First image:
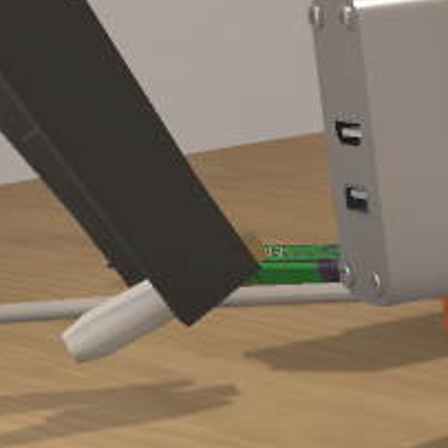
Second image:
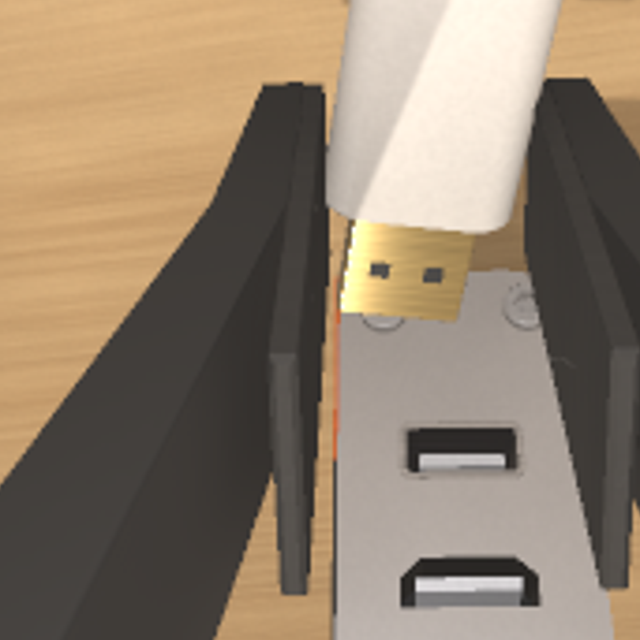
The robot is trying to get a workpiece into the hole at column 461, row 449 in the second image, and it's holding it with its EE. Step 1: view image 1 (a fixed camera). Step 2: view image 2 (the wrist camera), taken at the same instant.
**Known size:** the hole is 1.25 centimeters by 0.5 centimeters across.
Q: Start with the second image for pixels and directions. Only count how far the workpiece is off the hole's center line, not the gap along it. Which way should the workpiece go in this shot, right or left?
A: It should go right.
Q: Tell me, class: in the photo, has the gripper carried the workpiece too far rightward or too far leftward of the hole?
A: It has carried it too far leftward.
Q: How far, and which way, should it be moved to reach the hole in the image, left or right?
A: 7 mm right
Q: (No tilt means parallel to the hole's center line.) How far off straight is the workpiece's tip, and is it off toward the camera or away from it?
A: 23°, toward the camera
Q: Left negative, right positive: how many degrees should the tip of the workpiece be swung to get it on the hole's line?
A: 8°
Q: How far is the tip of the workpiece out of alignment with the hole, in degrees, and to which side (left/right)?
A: 8 degrees, left
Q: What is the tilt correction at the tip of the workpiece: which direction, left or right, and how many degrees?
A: Right, 8°
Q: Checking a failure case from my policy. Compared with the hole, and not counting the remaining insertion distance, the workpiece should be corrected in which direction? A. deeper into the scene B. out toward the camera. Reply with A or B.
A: B
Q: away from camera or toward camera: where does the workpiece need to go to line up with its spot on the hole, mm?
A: toward camera, 4 mm
